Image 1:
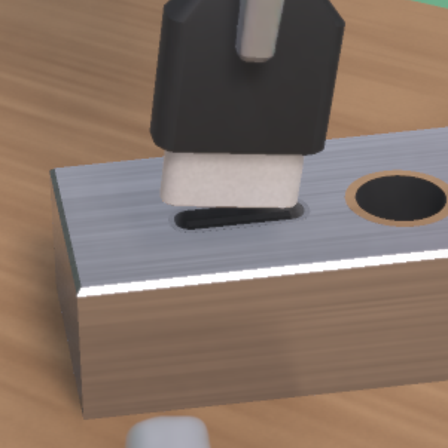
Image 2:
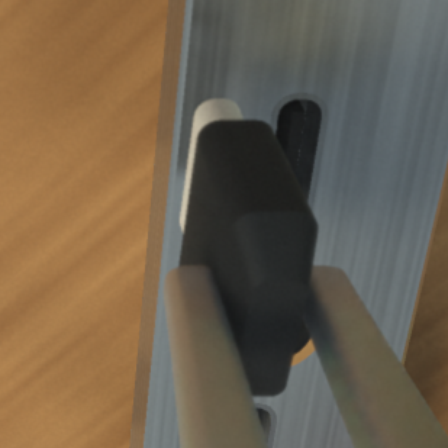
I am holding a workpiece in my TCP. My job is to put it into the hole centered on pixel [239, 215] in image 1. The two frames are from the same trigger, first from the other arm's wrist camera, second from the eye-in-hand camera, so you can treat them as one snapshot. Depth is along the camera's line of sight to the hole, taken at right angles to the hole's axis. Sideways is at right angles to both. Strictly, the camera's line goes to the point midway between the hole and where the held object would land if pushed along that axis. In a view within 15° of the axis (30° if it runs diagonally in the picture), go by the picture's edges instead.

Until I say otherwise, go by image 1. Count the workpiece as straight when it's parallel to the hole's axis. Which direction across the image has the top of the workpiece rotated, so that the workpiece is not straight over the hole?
Right
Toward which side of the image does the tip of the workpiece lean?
Left
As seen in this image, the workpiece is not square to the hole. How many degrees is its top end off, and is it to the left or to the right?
7 degrees, to the right
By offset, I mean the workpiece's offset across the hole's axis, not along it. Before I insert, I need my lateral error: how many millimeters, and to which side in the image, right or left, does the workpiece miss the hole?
1.9 mm, left
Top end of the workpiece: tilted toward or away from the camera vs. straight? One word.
away
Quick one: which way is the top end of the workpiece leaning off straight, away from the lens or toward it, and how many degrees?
Away from the lens, 7°
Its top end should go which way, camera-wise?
Toward the camera.
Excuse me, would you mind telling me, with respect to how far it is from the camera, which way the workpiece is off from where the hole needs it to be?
Too near the camera
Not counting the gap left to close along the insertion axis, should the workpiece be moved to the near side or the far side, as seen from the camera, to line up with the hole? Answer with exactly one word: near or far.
far
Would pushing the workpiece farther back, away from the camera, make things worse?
No
